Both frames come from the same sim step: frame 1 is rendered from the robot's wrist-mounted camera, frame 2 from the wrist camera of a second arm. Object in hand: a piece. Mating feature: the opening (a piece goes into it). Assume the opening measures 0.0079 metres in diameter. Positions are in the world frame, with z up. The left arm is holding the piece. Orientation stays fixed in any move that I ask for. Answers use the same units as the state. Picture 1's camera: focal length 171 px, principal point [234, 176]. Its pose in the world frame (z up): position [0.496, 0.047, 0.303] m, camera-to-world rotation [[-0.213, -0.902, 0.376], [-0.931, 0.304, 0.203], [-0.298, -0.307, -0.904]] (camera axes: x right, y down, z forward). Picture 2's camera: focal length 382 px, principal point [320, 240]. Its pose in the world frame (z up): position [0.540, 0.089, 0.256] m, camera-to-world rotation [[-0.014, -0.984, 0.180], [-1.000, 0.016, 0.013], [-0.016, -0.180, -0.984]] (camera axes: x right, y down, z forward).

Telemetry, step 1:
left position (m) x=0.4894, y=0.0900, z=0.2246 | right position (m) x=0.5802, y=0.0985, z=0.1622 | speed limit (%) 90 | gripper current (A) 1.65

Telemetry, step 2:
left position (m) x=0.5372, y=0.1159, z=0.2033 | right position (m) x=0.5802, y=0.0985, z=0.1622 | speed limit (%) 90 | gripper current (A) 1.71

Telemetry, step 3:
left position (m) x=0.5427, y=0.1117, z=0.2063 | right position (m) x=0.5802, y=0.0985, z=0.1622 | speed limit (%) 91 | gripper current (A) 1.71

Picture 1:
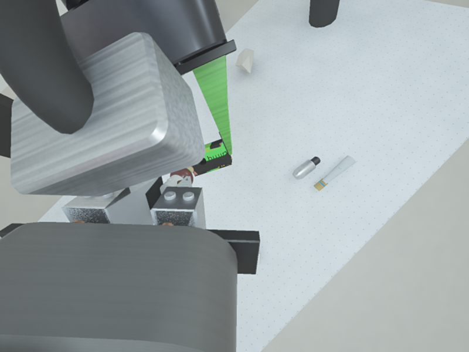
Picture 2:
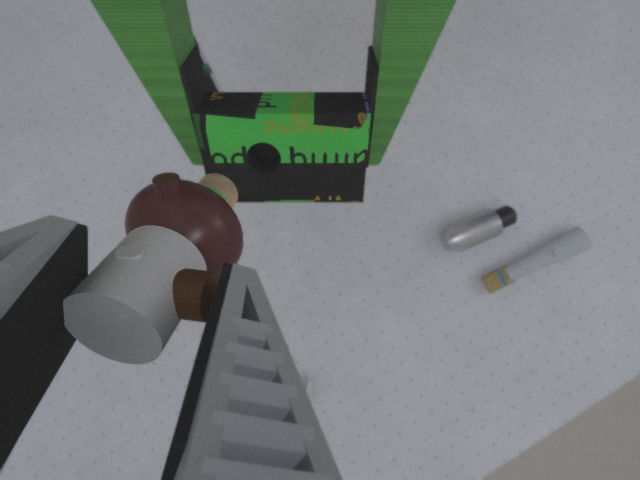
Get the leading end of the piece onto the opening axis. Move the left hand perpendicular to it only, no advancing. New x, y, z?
x=0.5403, y=0.1061, z=0.2035
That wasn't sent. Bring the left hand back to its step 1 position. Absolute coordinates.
x=0.4894, y=0.0900, z=0.2246
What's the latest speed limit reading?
91%
